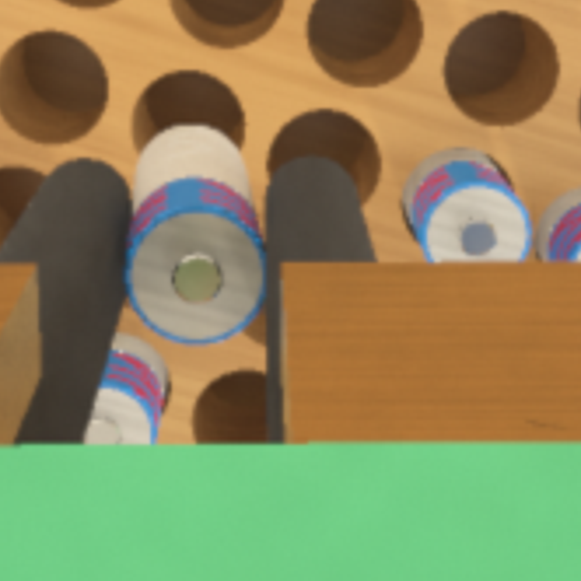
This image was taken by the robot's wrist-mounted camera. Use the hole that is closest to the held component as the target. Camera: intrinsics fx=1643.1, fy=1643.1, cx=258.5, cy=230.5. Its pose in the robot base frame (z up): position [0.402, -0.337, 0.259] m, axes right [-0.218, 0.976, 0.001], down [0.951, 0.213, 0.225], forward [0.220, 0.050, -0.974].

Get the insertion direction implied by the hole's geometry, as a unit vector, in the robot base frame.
[0.00, 0.00, -1.00]
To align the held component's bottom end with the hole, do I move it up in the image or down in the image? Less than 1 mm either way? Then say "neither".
up
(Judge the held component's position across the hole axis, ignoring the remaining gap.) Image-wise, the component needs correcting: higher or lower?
Higher
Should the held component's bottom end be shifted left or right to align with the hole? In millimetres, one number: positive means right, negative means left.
-1
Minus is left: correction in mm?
-1 mm
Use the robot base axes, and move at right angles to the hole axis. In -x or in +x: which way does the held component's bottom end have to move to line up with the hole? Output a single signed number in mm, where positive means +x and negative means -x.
-3
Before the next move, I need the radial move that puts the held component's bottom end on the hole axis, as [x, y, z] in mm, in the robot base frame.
[-3.1, -1.9, 0.0]
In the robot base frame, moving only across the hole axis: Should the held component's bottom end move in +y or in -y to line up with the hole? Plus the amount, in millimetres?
-y, 2 mm
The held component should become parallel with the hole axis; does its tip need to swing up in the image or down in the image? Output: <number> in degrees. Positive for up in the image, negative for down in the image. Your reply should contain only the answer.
0
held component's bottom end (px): [190, 179]
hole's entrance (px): [188, 127]
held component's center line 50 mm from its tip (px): [197, 276]
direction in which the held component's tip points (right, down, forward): [-0.05, -0.22, 0.97]
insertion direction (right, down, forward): [0.00, -0.23, 0.97]
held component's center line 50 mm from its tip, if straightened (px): [170, 278]
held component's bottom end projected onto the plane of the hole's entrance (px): [196, 151]
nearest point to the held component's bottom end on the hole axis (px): [181, 153]
